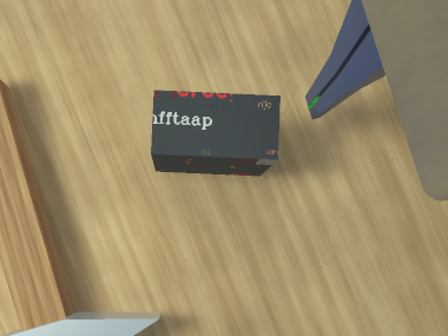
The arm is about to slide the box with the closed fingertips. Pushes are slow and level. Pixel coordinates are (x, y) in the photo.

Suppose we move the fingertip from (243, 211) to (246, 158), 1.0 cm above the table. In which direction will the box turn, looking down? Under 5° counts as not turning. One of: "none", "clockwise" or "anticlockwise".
anticlockwise
